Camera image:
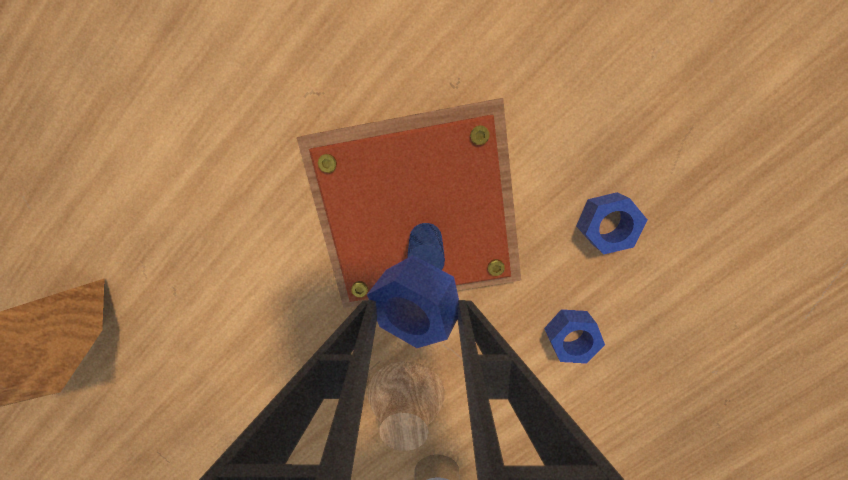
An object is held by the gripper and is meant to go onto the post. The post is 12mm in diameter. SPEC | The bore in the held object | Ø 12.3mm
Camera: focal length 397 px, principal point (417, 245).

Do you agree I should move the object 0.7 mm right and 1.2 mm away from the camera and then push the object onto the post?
Not yet. Swing the object's back end 24° right and 18° towards the camera, pivoting on its leading end. Then make that move, and slide it straight on.
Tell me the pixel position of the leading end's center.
(423, 289)
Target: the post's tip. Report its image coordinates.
(426, 262)
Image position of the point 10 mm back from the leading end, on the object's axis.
(406, 316)
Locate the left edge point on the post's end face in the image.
(407, 262)
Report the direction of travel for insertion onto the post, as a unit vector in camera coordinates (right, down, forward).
[0.01, -0.35, 0.94]
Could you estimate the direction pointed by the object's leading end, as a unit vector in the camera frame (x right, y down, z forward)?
[0.42, -0.57, 0.71]
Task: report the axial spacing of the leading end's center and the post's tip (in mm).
21.1
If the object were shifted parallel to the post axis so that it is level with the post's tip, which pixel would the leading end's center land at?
(423, 258)
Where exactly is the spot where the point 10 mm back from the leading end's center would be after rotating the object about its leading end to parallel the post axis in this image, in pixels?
(423, 308)
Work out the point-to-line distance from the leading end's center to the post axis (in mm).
1.4
